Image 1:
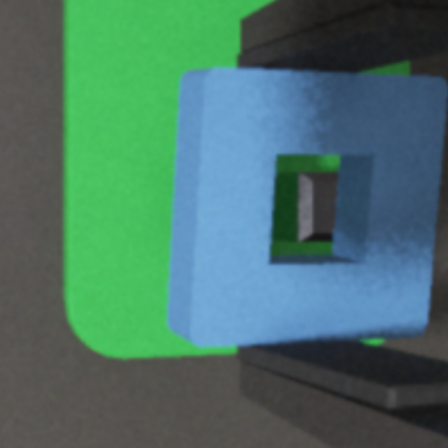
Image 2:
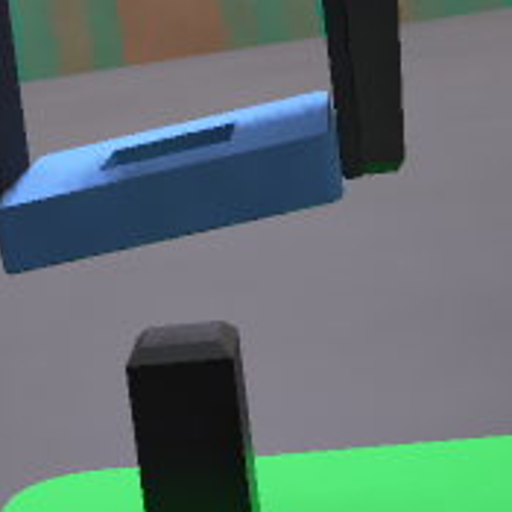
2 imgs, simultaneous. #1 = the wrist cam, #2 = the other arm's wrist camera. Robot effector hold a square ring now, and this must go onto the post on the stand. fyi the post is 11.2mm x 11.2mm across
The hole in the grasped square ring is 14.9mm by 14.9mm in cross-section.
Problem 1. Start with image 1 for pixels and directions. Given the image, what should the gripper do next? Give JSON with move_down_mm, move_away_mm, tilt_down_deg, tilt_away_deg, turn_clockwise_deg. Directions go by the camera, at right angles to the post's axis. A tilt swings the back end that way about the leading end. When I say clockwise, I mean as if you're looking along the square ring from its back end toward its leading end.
{"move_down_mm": 0.5, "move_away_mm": 15.1, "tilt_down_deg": -7, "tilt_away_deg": 0, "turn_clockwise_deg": 0}

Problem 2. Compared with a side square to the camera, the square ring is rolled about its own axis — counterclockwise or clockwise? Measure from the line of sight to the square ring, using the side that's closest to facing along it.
Counterclockwise
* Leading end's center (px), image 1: [290, 203]
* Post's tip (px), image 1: [335, 207]
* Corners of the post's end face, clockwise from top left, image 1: [312, 181], [357, 181], [357, 232], [312, 233]
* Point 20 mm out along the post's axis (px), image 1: [428, 207]
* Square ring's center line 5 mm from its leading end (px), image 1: [311, 207]
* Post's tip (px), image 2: [181, 333]
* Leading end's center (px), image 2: [184, 206]
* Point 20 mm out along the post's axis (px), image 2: [158, 148]
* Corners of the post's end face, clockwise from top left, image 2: [147, 327], [222, 320], [217, 340], [139, 347]
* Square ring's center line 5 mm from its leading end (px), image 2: [174, 164]
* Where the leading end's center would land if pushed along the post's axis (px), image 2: [196, 299]
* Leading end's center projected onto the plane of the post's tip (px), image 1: [249, 203]

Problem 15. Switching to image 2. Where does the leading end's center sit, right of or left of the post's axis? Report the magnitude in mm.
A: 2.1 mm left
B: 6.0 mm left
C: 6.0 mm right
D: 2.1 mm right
D

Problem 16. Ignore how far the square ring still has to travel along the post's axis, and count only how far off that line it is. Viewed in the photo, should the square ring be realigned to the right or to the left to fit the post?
Left

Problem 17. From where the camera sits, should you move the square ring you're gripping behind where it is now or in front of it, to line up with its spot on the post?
In front

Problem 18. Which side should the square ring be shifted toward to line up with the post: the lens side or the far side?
the lens side

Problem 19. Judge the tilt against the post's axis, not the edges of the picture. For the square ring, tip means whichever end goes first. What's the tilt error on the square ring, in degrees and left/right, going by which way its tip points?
7° right

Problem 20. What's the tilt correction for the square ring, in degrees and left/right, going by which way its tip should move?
7° left
